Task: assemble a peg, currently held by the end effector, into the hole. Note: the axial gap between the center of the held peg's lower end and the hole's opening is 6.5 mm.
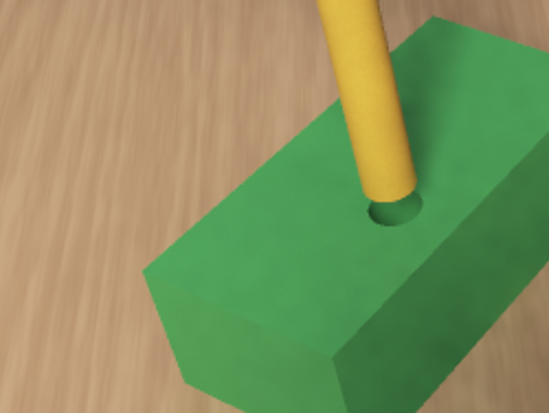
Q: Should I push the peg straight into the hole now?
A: Yes. It's lined up and straight, so slide it straight in.
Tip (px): (389, 183)
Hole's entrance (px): (395, 207)
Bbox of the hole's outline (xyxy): [368, 188, 422, 226]
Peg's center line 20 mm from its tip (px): (372, 107)
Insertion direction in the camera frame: [0.06, 0.78, 0.62]
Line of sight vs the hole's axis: 48.7°
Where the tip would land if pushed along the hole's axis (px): (395, 207)
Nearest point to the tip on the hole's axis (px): (390, 183)
